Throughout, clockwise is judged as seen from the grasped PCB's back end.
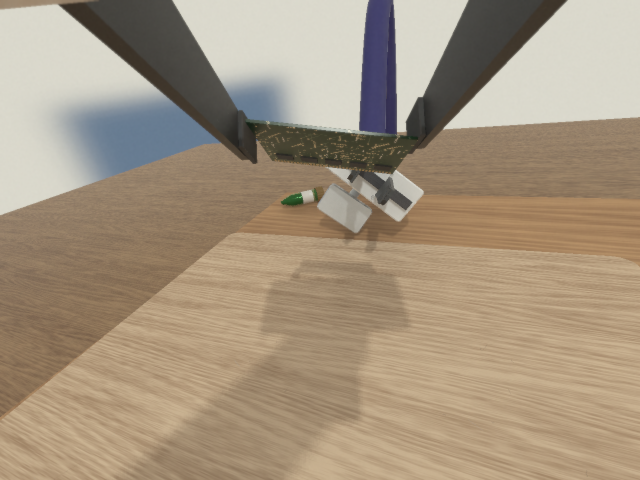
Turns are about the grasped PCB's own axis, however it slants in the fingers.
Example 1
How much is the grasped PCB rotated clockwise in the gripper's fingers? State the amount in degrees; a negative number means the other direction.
10
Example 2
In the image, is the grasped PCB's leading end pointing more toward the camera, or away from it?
Away
